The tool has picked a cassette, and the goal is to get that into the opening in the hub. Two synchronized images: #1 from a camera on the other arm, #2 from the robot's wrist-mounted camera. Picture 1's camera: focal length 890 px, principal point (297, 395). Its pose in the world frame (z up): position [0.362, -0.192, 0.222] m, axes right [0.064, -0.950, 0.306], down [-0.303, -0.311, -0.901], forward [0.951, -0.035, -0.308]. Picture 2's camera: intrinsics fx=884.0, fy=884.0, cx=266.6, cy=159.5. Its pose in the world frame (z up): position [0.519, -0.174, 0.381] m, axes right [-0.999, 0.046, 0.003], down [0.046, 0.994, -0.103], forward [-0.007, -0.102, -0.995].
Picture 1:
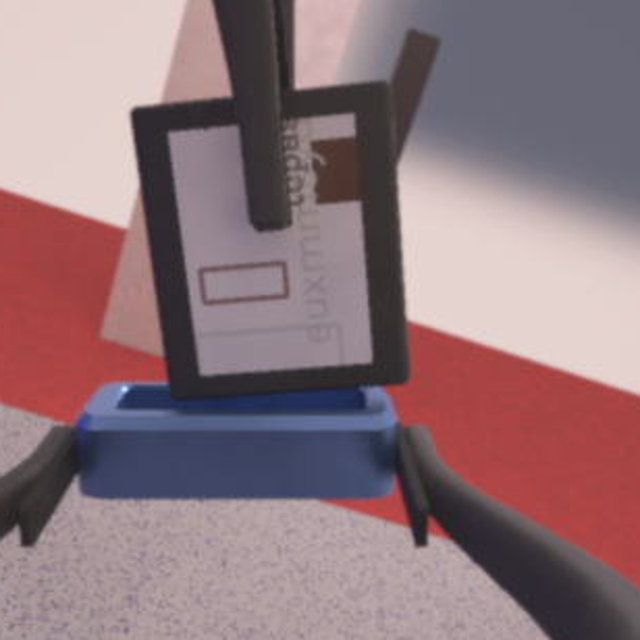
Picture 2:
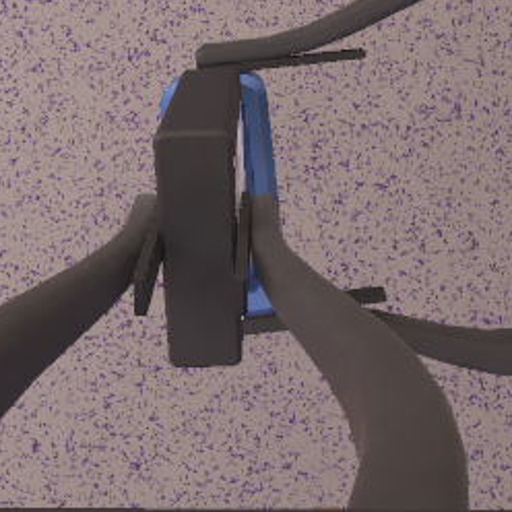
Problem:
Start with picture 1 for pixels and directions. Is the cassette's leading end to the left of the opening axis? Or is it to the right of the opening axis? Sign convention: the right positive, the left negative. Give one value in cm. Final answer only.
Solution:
0.96
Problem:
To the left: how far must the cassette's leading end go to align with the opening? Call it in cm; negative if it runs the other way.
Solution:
0.96
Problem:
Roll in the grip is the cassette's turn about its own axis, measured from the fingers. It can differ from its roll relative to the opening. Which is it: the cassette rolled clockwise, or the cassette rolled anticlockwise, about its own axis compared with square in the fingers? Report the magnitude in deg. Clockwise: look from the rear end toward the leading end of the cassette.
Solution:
2° anticlockwise
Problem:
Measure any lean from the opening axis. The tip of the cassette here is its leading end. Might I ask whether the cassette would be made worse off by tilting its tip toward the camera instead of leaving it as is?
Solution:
Yes
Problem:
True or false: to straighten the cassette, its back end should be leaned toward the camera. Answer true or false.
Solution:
true
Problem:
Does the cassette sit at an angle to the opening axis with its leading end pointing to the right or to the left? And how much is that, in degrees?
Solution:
5° right
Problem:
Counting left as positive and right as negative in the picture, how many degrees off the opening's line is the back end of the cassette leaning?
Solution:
5°
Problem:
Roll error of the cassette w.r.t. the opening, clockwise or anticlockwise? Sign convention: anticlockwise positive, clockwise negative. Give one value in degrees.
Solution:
-4
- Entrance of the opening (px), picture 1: (242, 396)
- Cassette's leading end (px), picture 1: (291, 384)
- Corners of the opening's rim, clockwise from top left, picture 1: (127, 384), (363, 384), (369, 409), (111, 409)
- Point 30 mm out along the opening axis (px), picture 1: (239, 244)
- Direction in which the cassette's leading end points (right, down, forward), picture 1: [0.10, 0.96, 0.28]
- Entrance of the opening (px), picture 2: (221, 199)
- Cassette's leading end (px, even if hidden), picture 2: (215, 163)
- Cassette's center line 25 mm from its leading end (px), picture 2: (209, 199)
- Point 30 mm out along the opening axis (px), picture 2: (216, 234)
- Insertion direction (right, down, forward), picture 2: [-0.02, -0.21, 0.98]
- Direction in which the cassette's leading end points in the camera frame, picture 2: [0.00, -0.30, 0.95]
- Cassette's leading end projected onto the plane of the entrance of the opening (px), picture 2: (215, 161)
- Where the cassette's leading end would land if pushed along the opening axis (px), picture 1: (291, 396)
